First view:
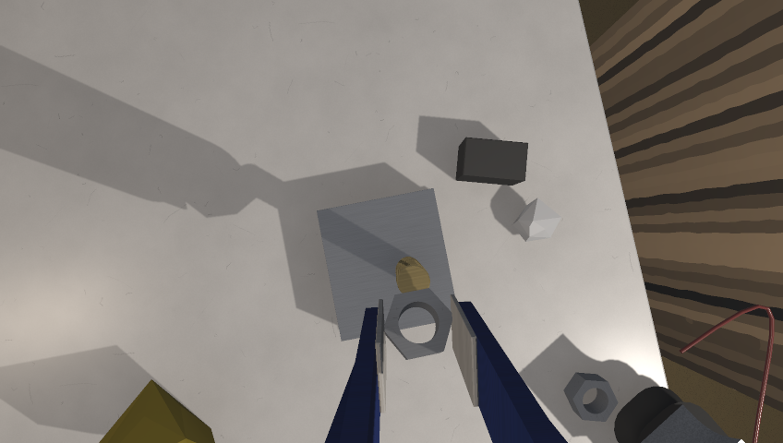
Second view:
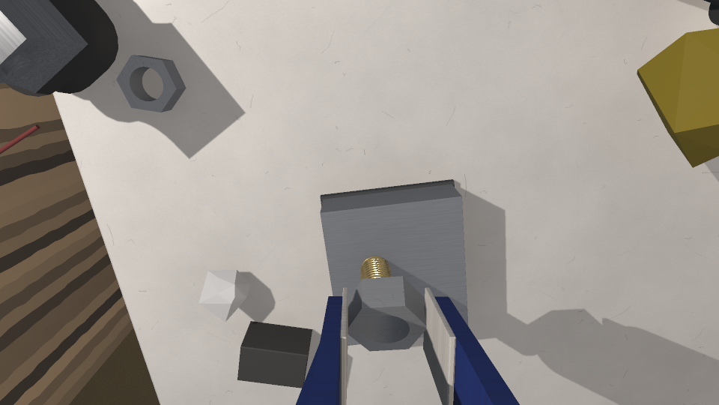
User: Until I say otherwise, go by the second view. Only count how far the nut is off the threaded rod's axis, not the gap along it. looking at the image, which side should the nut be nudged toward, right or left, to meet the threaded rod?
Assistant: left
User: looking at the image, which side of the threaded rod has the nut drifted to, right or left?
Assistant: right
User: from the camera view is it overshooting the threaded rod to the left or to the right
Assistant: to the right
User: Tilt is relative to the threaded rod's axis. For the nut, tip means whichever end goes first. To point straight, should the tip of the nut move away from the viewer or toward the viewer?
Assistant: away
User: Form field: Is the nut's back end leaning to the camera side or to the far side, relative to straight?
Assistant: The back end leans 21° to the far side.
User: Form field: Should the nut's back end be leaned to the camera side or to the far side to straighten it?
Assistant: The back end should be leaned 21° to the camera side.
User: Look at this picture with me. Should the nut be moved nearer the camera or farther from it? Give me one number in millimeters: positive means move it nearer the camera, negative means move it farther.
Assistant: -18.3 mm
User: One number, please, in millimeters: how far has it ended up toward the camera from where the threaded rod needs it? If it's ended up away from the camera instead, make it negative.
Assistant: +18.3 mm
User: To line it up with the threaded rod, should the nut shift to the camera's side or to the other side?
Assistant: the other side
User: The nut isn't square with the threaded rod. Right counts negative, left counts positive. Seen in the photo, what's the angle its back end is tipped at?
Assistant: 4°
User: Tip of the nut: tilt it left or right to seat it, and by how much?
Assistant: Left by 4°
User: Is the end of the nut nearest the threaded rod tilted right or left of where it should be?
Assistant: right
